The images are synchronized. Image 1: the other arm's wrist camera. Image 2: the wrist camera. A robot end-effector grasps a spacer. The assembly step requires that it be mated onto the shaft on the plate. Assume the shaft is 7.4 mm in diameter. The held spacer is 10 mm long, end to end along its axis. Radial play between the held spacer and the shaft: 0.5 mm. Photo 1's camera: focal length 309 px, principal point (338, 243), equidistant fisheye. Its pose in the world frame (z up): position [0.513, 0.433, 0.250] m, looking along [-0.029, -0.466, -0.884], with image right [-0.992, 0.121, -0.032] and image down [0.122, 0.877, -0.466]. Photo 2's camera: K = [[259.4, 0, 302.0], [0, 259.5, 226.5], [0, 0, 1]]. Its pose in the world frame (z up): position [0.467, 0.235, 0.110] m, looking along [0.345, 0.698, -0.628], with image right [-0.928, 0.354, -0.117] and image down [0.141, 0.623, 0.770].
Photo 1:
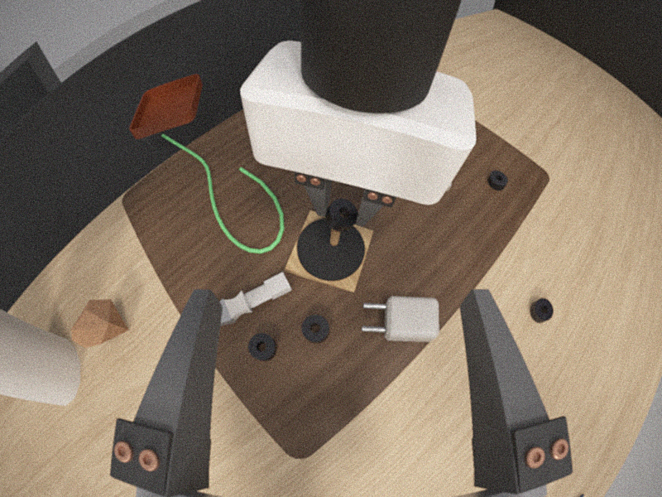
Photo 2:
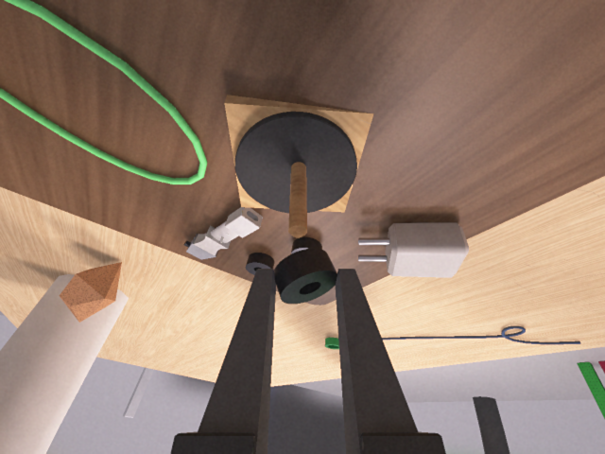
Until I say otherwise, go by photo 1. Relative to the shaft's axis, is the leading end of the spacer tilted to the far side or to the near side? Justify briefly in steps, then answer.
Leading end at (338, 218)
10 mm back along its center line: (344, 212)
If it were straight, that would be at (340, 210)
The difference has a component of 0.4 px to the near side
At about 1.21 px/mm, that's 0.4 / 1.21 = 0.3 mm
Its rear end leans asin(0.3 / 10) = 2° that way, so its leading end points to the far side
So: far side
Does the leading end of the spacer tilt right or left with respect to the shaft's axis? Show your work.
Leading end at (338, 218)
10 mm back along its center line: (344, 212)
If it were straight, that would be at (340, 210)
The difference has a component of 4.8 px right
At about 1.43 px/mm, that's 4.8 / 1.43 = 3.4 mm
Its rear end leans asin(3.4 / 10) = 20° that way, so its leading end points left
So: left
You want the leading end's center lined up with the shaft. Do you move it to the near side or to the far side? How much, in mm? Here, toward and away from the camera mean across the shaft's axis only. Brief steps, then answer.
Photo 1: leading end at (338, 218), shaft at (337, 218)
Photo 2: leading end at (301, 265), shaft at (297, 234)
Let g be the gap along the axis, d the offset away from photo 1's camera, and s the offset to the right in photo 1
s ≈ 0.7 mm
In photo 1 it looks 0.7 mm out along the axis: 0.51 g + 0.86 d = 0.7
In photo 2 it looks 11.8 mm out along the axis: 0.8 g - 0.6 d - 0.08 s = 11.8
Solving: g = 10.7 mm, d = -5.5 mm
So: far side, 5.5 mm
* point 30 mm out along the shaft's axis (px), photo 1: (341, 196)
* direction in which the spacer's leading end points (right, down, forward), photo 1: [-0.40, 0.33, 0.86]
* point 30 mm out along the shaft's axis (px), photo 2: (296, 310)
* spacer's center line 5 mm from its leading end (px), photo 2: (305, 277)
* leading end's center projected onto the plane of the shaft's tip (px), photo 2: (301, 242)
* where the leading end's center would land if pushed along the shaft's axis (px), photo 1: (337, 225)
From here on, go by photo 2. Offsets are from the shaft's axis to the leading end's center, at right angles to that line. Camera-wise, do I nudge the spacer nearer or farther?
nearer
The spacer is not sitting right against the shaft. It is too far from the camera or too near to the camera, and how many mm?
Too far from the camera, by 5.4 mm.
